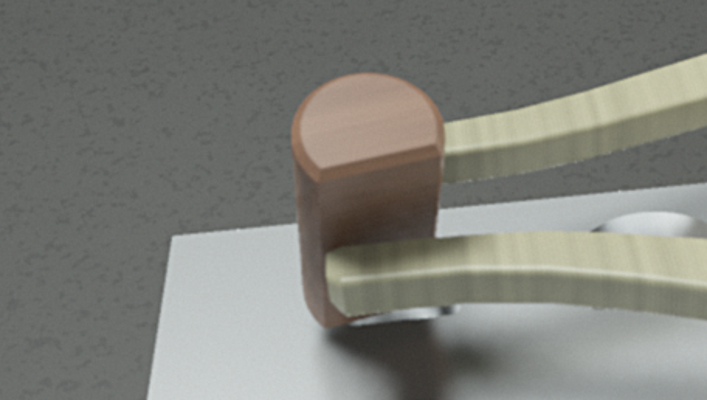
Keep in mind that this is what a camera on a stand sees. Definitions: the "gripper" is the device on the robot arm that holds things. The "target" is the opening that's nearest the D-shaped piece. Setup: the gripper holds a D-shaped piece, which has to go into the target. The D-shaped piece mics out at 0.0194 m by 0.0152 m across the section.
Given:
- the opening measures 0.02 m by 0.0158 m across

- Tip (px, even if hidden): (367, 288)
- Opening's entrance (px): (400, 294)
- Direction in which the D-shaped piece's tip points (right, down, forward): [-0.11, 0.54, 0.83]
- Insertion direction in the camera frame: [0.04, 0.79, 0.61]
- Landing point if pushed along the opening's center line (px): (370, 309)
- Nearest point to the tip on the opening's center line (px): (398, 273)

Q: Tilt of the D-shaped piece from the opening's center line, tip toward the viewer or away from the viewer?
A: Away

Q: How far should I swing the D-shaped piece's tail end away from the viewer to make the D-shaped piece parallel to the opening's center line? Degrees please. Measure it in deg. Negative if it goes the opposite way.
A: 20

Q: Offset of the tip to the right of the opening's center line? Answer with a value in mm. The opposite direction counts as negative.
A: -5.0

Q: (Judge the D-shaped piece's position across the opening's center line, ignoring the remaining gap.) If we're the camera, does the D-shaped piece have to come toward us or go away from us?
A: away from us

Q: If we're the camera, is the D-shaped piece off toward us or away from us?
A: toward us

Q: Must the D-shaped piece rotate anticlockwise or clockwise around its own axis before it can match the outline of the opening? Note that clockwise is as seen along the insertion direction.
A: Clockwise

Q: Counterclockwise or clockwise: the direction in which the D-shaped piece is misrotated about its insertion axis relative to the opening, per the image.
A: counterclockwise
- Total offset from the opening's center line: 5.5 mm
